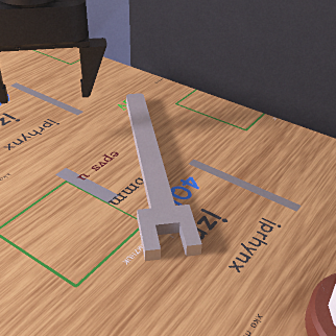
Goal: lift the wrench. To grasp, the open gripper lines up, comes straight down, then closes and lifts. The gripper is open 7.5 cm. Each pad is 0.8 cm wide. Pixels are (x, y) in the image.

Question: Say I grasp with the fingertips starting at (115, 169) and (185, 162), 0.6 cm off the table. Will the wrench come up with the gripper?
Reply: Yes.
